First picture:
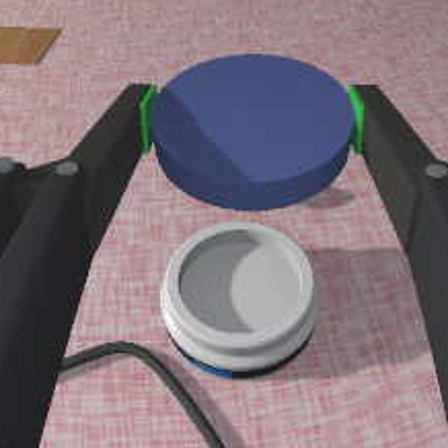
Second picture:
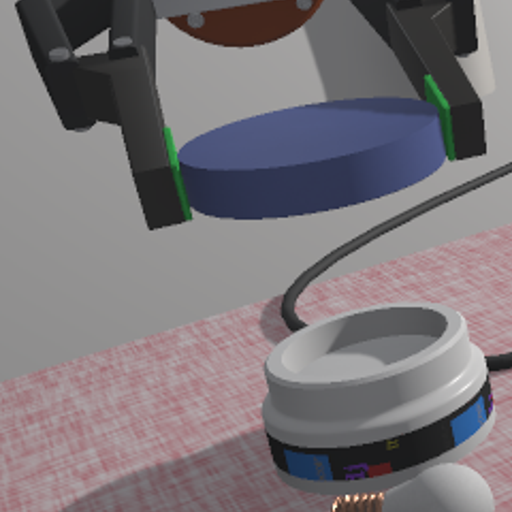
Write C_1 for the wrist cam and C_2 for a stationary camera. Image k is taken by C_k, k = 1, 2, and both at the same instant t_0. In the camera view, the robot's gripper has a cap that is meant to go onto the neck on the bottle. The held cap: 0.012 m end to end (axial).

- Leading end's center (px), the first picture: (252, 137)
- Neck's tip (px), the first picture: (240, 278)
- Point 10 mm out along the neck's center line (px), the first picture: (239, 264)
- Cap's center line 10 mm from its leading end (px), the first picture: (252, 111)
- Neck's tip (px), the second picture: (365, 339)
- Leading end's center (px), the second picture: (320, 175)
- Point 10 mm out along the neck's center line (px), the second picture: (358, 305)
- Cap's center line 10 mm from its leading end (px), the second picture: (312, 136)
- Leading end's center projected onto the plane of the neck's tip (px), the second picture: (364, 369)
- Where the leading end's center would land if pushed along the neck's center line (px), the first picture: (251, 232)
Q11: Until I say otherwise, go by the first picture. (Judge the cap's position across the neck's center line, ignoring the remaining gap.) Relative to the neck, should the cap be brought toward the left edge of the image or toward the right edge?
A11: It should be brought toward the left edge.
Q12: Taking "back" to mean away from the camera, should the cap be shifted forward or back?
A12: forward
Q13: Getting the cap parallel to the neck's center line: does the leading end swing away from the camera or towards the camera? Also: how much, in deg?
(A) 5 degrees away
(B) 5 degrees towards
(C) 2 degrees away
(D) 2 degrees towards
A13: C
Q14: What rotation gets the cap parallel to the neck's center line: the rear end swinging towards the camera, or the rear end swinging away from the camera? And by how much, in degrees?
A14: Towards, 2 degrees
